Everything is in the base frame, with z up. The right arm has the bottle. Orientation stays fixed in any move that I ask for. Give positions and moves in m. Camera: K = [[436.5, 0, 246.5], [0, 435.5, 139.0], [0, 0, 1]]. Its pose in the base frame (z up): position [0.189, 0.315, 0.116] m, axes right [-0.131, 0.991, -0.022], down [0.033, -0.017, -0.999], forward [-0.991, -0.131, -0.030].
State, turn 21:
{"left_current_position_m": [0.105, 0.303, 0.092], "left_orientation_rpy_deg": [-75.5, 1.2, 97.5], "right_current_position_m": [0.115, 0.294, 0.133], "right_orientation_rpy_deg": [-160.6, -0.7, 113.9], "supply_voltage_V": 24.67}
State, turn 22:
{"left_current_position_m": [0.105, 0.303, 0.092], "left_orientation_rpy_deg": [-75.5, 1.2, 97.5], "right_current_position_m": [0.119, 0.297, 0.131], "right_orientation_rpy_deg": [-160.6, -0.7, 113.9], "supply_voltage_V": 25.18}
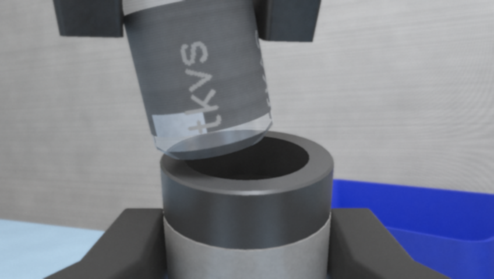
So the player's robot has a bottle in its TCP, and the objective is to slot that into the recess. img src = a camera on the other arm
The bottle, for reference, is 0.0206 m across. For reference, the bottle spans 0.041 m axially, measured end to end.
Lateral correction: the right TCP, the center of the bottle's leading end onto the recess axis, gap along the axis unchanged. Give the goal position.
[0.117, 0.302, 0.131]
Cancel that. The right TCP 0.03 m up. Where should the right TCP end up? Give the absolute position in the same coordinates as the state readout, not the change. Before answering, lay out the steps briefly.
Now at [0.119, 0.297, 0.131]
Move by [0.000, 0.000, 0.030]
x: 0.119 + 0.000 = 0.119
y: 0.297 + 0.000 = 0.297
z: 0.131 + 0.030 = 0.161
Answer: [0.119, 0.297, 0.161]
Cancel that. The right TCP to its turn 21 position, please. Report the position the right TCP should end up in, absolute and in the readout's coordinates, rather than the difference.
[0.115, 0.294, 0.133]
